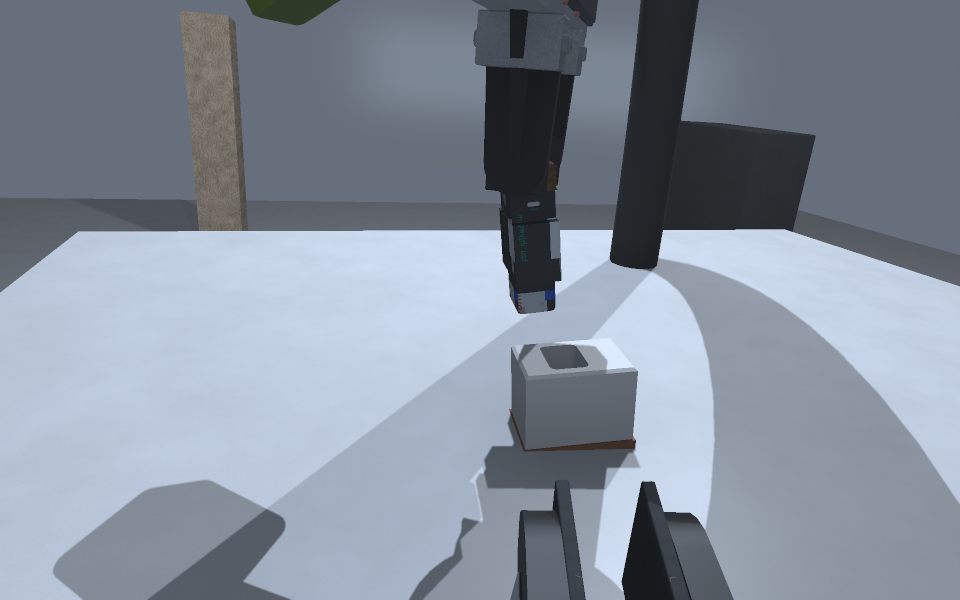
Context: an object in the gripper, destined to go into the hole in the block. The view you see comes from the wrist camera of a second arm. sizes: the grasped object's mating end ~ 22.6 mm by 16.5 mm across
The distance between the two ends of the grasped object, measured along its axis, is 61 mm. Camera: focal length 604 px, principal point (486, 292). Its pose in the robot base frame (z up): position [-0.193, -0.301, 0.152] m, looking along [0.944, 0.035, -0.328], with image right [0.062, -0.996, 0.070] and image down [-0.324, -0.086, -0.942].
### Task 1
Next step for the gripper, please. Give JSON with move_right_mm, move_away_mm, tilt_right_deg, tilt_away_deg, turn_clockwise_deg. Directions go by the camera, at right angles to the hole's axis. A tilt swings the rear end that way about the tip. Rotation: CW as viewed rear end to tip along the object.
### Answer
{"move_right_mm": 14.3, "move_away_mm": 4.9, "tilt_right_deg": 3, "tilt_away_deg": 1, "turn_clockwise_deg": -1}
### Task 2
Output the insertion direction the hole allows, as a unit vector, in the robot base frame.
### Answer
[0.02, -0.08, -1.00]
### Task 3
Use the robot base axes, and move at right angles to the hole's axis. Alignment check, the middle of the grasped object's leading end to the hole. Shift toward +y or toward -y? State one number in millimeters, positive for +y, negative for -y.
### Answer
-14.5
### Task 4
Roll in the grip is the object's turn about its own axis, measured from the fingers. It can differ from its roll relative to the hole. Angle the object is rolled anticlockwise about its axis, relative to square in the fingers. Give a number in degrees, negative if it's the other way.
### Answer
22
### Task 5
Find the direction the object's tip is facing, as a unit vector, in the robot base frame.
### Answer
[0.03, -0.14, -0.99]
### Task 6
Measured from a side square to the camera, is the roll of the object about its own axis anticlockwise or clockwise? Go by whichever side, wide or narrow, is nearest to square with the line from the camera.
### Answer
Anticlockwise
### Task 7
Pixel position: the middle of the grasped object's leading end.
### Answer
(532, 303)
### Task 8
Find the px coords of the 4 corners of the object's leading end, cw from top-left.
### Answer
(510, 296), (544, 292), (555, 310), (518, 314)
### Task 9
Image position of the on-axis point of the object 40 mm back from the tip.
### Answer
(527, 212)
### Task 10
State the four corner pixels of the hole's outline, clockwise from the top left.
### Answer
(538, 347), (574, 344), (590, 366), (551, 369)
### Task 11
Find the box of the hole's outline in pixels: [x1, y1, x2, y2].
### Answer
[538, 344, 590, 369]
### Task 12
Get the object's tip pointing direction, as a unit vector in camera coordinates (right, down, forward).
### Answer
[0.07, 0.93, 0.35]
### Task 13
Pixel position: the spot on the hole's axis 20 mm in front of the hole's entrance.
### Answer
(564, 315)
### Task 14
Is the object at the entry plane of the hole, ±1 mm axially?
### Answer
No
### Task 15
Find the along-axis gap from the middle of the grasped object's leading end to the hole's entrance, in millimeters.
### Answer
27.3 mm
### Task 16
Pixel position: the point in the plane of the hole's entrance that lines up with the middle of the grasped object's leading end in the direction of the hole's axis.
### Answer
(531, 360)
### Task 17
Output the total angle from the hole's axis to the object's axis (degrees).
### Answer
3°
